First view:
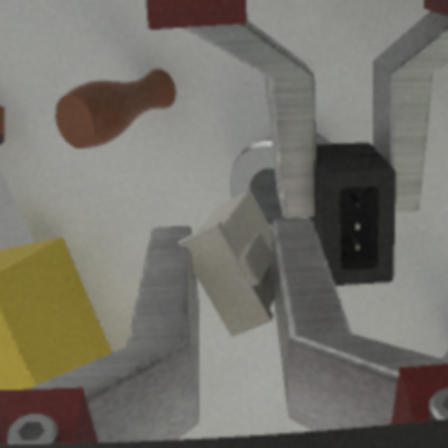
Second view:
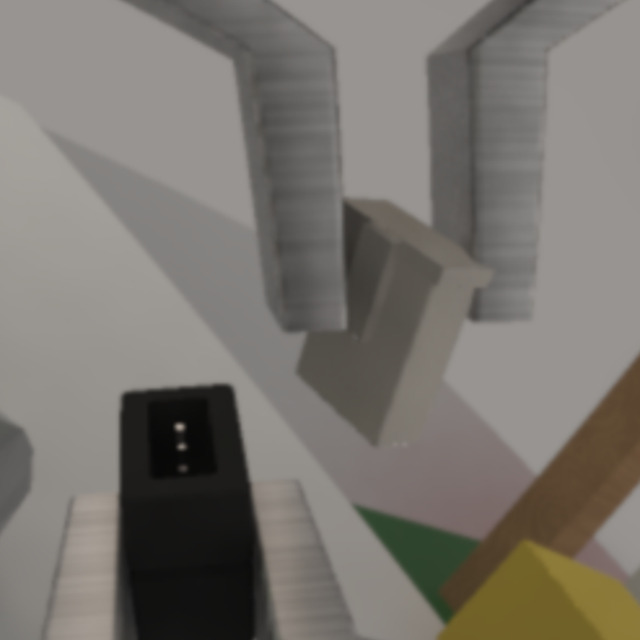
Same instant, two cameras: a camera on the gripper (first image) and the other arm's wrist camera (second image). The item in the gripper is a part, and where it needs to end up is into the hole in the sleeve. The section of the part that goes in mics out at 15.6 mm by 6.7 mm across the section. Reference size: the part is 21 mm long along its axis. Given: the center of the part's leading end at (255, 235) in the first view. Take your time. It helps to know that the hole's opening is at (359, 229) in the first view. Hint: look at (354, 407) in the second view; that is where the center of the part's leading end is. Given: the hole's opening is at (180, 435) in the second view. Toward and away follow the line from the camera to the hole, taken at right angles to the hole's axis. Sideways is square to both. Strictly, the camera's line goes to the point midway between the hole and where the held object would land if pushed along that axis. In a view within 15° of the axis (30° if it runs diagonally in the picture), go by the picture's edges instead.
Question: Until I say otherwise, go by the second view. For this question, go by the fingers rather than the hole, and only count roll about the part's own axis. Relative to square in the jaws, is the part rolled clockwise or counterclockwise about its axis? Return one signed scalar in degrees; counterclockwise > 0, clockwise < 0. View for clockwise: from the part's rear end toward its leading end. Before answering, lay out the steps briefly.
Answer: Across its leading end, its midline runs from (315, 371) to (398, 446)
Square in the fingers, that would run from (342, 373) to (369, 445)
So it's rolled about 26° counterclockwise
So: 26

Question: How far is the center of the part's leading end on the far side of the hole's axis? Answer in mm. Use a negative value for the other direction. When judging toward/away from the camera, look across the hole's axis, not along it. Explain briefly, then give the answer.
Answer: The second view: leading end at (354, 407), hole at (180, 435)
The first view: leading end at (255, 235), hole at (359, 229)
Let g be the gap along the axis, d the offset away from the second view's camera, and s the offset to the right in the second view
s ≈ 19.3 mm
In the second view it looks 1.7 mm out along the axis: 0.84 g + 0.54 d - 0.06 s = 1.7
In the first view it looks -16.6 mm across the axis (right is positive): -0.56 d - 0.83 s = -16.6
Solving: g = 2.7 mm, d = 1.0 mm
So: 1.0

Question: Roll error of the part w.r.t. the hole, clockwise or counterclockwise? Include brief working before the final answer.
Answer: Across its leading end, its midline runs from (315, 371) to (398, 446)
Matched to the hole, that would run from (342, 373) to (368, 445)
So it's rolled about 26° counterclockwise
So: Counterclockwise

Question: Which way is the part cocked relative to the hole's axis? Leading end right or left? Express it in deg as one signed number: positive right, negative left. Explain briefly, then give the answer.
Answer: Leading end at (354, 407)
20 mm back along its center line: (410, 241)
If it were straight, that would be at (359, 237)
The difference has a component of 51.9 px right
At about 9.83 px/mm, that's 51.9 / 9.83 = 5.3 mm
Its rear end leans asin(5.3 / 20) = 15° that way, so its leading end points left
So: -15
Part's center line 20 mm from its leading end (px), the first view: (226, 279)
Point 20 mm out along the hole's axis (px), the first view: (382, 270)
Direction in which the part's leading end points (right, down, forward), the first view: [0.23, -0.38, 0.90]
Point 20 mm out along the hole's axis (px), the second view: (167, 269)
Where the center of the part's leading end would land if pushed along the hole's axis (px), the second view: (354, 427)
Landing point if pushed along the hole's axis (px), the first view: (254, 230)
